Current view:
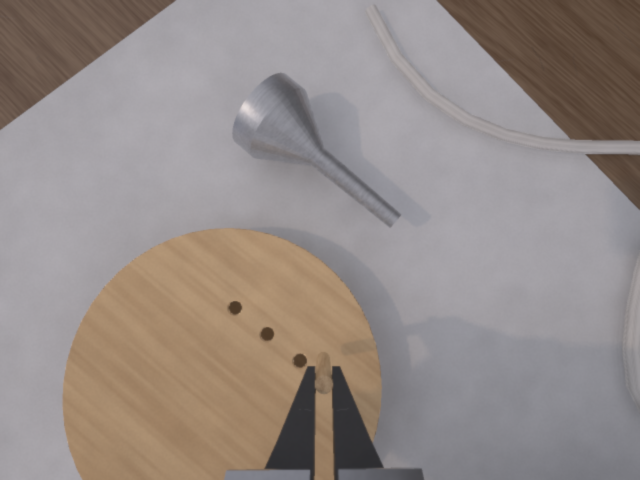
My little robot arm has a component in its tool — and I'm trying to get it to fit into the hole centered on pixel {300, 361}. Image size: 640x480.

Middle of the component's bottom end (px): (323, 358)
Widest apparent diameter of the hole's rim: 14 px
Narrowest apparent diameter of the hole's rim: 14 px
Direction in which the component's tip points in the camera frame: [-0.01, 0.14, 0.99]
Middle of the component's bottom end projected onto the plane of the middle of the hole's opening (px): (323, 353)
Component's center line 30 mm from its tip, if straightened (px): (323, 380)

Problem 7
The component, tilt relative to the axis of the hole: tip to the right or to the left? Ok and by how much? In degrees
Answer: 0°

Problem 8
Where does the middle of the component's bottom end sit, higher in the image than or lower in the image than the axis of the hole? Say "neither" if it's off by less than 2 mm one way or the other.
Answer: Higher

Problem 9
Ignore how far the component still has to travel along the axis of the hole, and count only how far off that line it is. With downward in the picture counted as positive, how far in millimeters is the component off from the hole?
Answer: -3 mm

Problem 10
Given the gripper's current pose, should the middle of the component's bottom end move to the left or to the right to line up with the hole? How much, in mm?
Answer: Left, 9 mm

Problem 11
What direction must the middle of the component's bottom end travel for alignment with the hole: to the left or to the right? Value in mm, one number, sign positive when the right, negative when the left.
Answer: -9
